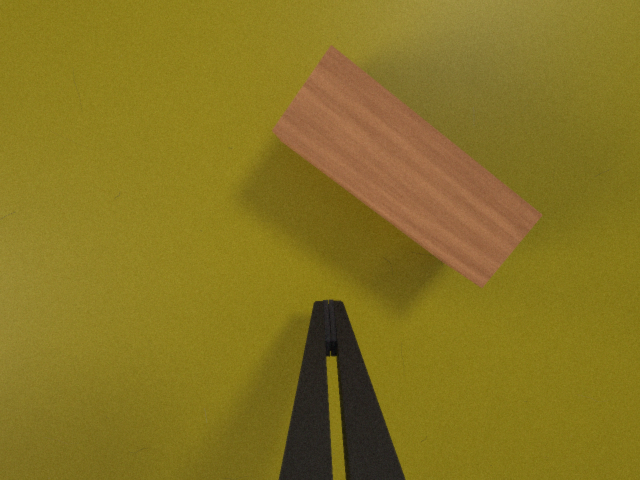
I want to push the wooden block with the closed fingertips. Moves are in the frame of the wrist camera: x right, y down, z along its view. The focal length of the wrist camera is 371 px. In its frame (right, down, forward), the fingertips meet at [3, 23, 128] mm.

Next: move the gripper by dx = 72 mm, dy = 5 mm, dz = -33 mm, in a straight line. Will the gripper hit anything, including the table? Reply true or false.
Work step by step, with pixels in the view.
Path of the gripper's tip: [328, 307] to [612, 350]
Height above the table: 14 mm to 50 mm
Nothing is in the way.
Answer: false
